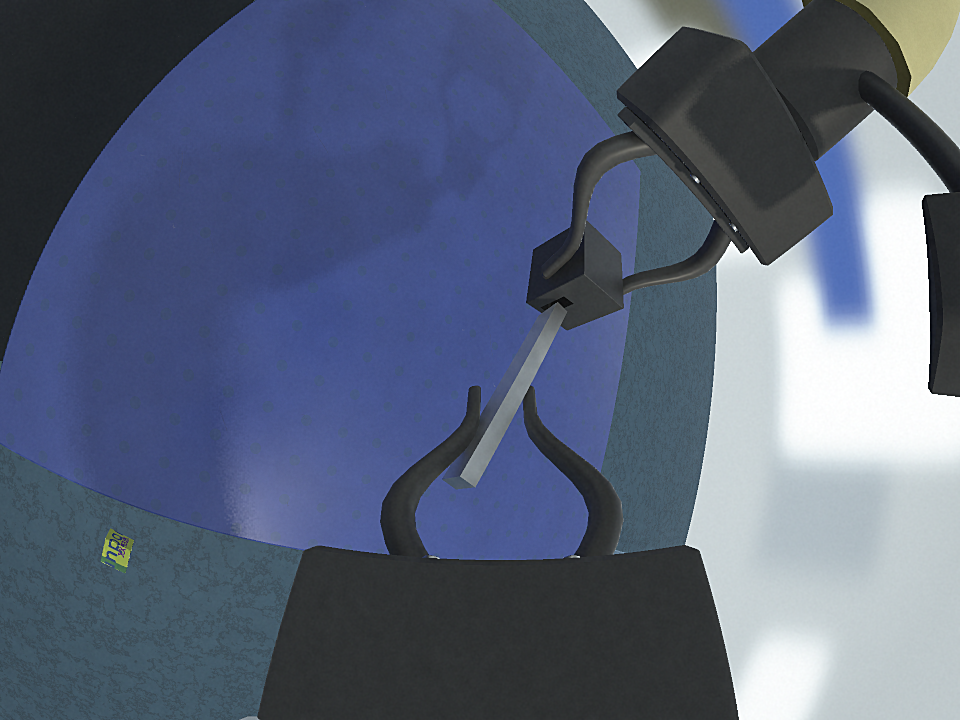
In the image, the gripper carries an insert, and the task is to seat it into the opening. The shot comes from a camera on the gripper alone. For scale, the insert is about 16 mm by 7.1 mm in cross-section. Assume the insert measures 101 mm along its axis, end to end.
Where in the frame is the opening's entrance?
[556, 305]

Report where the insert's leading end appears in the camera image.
[552, 313]

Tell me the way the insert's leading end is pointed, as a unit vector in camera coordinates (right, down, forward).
[0.45, -0.69, 0.57]

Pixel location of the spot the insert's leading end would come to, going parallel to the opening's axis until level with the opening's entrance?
[553, 306]

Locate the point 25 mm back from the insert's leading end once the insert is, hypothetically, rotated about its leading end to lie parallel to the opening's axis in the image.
[548, 356]

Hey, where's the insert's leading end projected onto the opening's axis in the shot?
[556, 312]

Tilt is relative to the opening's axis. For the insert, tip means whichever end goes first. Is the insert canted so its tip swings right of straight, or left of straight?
Right

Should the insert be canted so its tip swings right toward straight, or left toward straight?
Left

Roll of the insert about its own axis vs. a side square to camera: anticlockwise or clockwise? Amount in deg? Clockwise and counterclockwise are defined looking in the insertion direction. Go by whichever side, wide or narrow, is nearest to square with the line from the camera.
20° clockwise

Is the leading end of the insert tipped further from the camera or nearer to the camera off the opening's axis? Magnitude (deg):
14° further

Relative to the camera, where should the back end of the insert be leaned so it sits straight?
Away from the camera

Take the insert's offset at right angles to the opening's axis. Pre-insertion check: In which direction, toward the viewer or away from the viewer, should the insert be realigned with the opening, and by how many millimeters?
Toward the viewer, 2 mm

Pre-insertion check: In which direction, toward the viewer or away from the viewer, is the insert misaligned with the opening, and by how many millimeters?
Away from the viewer, 2 mm
